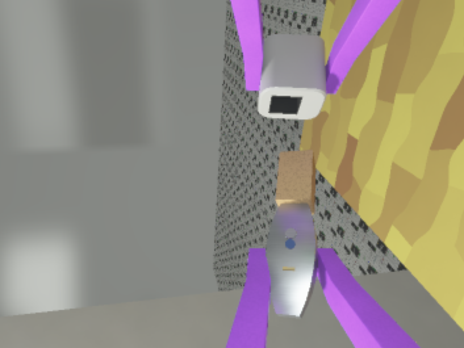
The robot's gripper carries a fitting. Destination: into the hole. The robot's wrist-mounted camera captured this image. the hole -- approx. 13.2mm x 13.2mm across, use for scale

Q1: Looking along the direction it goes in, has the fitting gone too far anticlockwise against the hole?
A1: Yes
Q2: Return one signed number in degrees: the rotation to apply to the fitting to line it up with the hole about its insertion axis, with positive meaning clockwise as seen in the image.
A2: 18
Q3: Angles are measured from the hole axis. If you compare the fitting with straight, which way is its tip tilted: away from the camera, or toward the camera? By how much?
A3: Away from the camera, 7 degrees
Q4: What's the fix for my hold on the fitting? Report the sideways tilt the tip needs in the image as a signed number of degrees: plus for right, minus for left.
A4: -3°
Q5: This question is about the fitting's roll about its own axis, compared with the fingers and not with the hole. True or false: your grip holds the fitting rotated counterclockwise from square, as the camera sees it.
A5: True
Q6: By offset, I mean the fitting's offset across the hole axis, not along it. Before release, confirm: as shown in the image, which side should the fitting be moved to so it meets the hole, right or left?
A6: Left
